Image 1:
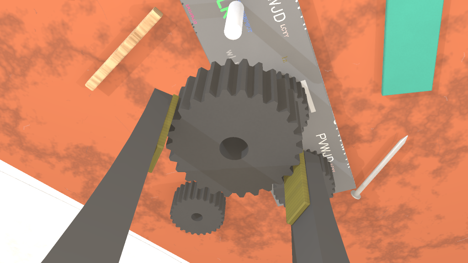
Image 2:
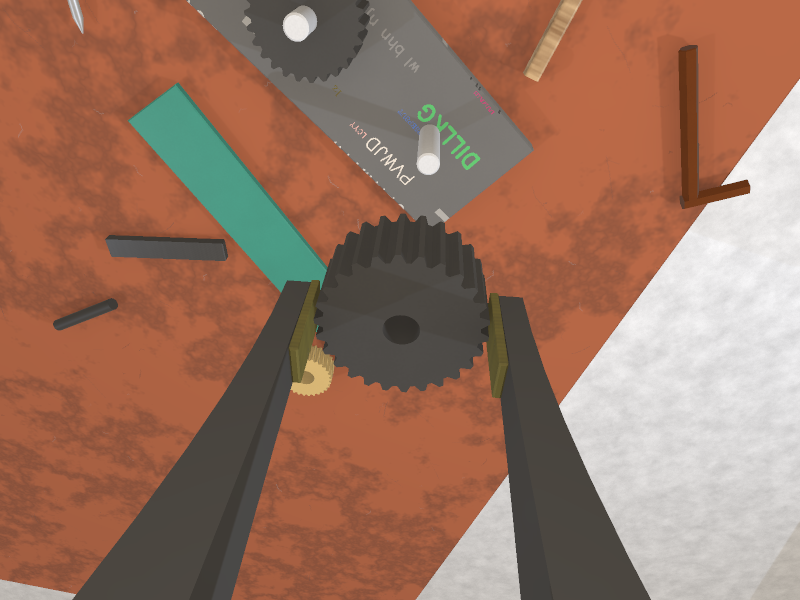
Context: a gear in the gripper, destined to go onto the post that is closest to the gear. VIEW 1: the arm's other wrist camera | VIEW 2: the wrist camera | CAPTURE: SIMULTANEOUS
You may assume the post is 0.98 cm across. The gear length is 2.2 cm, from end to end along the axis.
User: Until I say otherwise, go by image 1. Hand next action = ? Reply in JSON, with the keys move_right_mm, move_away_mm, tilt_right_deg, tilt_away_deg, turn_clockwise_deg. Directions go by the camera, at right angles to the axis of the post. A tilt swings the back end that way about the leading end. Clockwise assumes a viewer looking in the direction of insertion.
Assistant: {"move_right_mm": -6.2, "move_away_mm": 2.4, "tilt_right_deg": 0, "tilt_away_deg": 0, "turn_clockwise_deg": 0}

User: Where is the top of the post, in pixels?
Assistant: [232, 32]

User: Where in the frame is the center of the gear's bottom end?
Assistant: [237, 113]

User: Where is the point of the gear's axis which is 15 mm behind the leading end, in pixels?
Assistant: [234, 137]

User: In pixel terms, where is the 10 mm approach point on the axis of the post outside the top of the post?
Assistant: [231, 39]

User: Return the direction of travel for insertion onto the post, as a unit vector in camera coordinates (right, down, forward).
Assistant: [0.05, -0.59, 0.80]

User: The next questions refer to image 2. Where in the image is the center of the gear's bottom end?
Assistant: [405, 284]

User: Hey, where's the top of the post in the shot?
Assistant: [428, 164]

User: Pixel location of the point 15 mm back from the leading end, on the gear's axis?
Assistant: [402, 314]

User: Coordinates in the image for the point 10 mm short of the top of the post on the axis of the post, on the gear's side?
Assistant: [427, 174]

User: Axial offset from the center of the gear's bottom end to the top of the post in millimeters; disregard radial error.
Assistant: 83.5 mm

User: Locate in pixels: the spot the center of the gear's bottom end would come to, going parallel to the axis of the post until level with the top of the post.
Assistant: [415, 173]

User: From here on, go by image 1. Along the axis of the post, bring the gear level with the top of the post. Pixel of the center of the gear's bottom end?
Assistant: [244, 29]
